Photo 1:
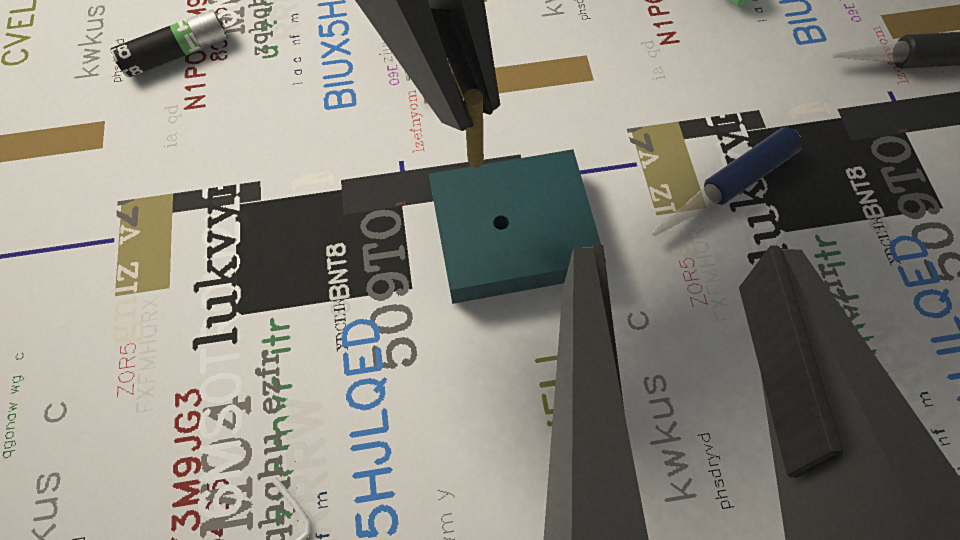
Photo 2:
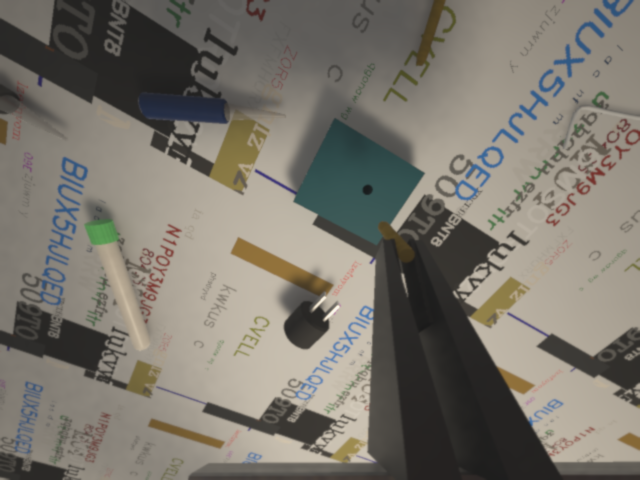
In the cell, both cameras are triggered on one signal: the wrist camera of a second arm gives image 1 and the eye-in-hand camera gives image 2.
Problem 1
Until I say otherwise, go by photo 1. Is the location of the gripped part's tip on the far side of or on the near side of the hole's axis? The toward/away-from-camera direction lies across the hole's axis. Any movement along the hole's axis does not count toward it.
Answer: far side
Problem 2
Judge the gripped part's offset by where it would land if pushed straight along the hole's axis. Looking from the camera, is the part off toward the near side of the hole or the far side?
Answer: Far side
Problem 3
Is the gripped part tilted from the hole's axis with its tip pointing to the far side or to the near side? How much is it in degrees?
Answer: 0°
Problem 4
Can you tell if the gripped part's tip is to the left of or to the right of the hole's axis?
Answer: left
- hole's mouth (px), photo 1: (501, 222)
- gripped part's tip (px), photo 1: (475, 163)
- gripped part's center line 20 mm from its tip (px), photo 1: (474, 130)
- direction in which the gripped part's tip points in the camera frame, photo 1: [0.01, 0.37, 0.93]
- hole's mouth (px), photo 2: (367, 189)
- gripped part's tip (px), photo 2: (382, 224)
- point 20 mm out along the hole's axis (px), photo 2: (374, 196)
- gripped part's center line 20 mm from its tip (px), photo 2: (393, 238)
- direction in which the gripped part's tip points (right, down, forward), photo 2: [-0.01, -0.39, 0.92]
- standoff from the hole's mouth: 31 mm
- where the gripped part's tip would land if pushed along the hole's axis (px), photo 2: (369, 209)
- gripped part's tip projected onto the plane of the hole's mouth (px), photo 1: (477, 204)
